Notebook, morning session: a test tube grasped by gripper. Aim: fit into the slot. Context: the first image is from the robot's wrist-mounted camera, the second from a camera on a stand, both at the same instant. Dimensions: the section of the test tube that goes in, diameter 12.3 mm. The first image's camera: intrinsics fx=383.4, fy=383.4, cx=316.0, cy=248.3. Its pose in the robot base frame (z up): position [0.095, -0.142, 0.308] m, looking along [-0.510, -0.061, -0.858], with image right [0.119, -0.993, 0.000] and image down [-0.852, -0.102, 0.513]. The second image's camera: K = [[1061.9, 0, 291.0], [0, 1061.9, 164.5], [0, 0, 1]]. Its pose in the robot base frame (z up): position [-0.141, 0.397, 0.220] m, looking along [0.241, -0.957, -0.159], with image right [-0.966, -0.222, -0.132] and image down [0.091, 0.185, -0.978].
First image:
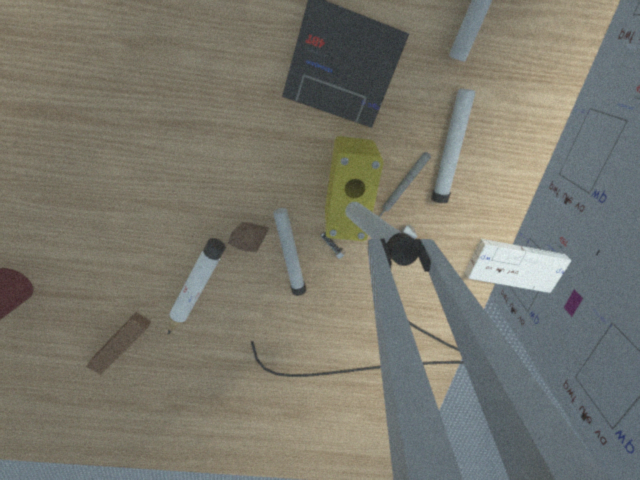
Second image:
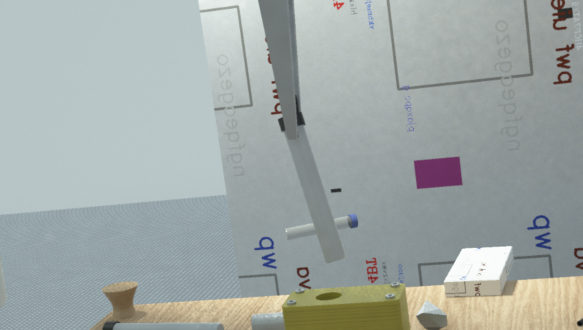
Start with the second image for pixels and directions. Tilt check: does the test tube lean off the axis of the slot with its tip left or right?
right
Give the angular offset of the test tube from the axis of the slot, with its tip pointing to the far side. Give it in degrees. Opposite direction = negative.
-13
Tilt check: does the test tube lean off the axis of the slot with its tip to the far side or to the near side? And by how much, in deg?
near side, 13 deg
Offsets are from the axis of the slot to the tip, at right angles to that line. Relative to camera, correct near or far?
Far
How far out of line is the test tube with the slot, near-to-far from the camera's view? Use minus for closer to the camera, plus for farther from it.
-3.0 mm
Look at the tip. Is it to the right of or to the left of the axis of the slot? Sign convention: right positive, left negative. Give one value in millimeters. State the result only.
7.0
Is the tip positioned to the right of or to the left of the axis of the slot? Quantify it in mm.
right, 7.0 mm
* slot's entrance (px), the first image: x=354, y=188
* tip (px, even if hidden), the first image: x=353, y=210
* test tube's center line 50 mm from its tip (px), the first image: x=378, y=230
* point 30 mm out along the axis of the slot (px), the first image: x=358, y=205
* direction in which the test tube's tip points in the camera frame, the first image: [-0.20, -0.32, 0.93]
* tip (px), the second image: x=336, y=260
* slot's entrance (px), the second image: x=328, y=296
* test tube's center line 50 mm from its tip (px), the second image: x=309, y=177
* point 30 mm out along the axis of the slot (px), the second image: x=322, y=246
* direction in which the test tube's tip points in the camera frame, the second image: [0.30, 0.95, -0.07]
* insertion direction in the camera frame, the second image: [0.13, 0.98, 0.16]
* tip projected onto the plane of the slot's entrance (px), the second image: x=340, y=296
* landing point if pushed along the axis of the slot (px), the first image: x=351, y=198
